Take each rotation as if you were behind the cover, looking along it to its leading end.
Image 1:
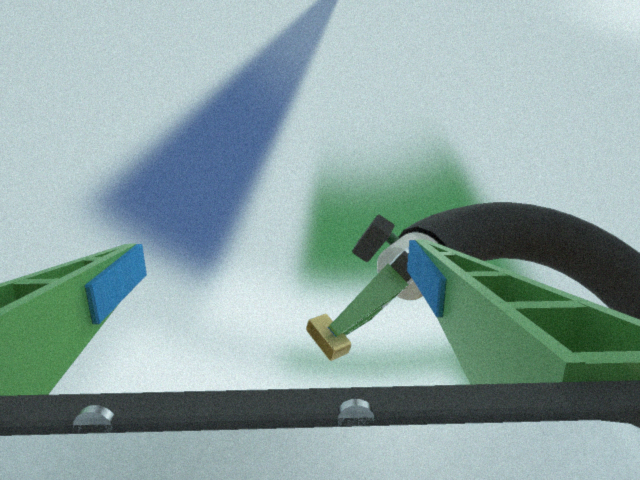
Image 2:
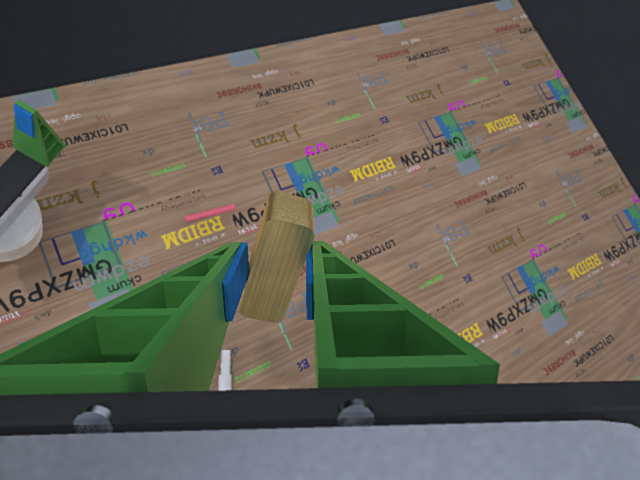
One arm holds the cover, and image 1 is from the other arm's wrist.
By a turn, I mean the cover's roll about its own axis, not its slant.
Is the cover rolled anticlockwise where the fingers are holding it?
No
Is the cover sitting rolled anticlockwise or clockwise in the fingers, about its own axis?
Clockwise
